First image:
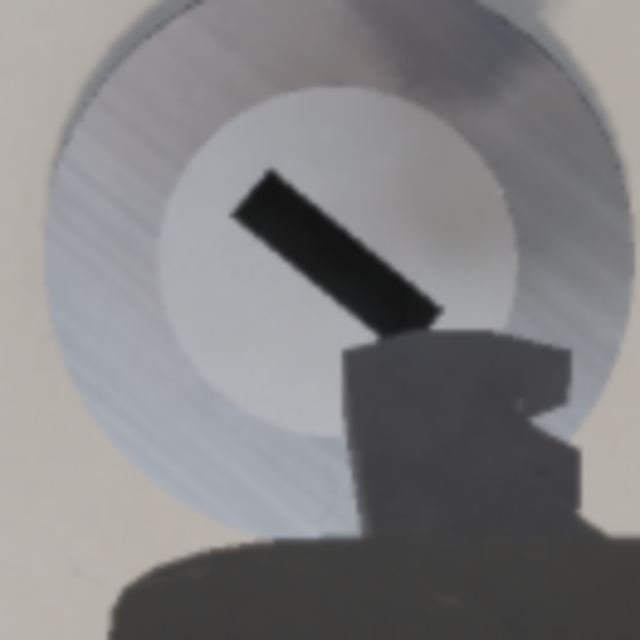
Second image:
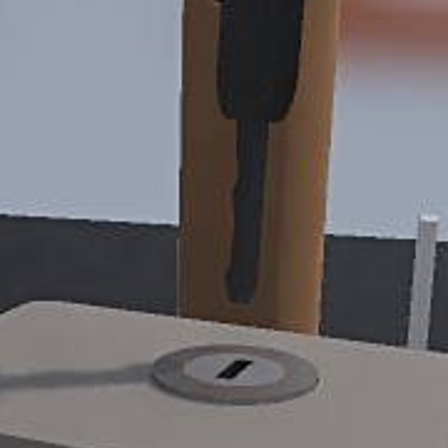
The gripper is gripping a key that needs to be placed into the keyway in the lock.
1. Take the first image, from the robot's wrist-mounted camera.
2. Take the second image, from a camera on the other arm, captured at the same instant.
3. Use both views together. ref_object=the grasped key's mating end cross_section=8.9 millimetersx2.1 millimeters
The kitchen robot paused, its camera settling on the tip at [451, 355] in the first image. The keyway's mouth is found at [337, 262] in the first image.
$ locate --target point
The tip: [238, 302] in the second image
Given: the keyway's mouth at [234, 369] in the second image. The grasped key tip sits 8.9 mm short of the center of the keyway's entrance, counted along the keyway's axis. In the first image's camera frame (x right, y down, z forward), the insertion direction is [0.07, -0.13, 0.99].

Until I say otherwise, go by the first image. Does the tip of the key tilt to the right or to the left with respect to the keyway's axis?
Left
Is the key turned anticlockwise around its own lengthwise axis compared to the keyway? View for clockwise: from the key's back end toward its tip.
Yes
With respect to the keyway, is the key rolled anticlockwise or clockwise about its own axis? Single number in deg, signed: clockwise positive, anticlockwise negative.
-39.1
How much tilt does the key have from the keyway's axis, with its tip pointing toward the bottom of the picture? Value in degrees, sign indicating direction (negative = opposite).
-3.4
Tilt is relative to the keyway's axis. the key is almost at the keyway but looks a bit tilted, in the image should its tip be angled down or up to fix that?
its tip should be angled down.
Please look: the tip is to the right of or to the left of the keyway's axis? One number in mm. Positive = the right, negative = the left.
4.7
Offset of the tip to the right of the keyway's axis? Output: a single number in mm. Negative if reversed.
4.7
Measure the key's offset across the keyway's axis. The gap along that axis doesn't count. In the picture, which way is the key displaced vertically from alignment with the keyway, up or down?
Down
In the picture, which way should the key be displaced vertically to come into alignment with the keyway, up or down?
Up
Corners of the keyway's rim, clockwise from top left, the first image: [270, 166], [445, 309], [404, 358], [228, 215]
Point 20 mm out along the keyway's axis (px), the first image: [322, 366]
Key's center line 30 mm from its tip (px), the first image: [525, 622]
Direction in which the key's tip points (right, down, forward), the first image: [0.00, -0.19, 0.98]
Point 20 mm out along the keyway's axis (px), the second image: [239, 235]
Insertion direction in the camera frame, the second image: [-0.02, 0.95, 0.30]
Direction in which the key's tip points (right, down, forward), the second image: [-0.06, 0.97, 0.22]
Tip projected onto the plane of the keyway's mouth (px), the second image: [236, 358]
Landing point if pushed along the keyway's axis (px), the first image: [450, 310]
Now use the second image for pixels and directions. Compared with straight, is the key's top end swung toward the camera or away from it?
The top end is swung away from the camera.
